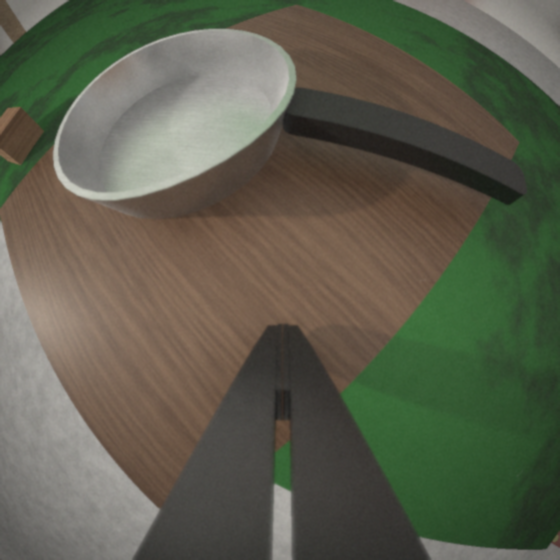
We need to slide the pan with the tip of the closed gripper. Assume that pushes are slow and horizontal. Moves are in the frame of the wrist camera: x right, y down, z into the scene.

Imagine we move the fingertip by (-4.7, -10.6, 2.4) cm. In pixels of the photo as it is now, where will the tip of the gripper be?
(199, 136)

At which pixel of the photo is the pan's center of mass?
(191, 118)

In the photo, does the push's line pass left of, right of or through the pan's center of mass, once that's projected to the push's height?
Through it

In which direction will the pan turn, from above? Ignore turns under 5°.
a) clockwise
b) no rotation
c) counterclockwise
b

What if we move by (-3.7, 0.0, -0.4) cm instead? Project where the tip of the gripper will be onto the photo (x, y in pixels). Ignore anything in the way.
(192, 338)

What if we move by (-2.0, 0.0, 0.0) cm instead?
(235, 338)
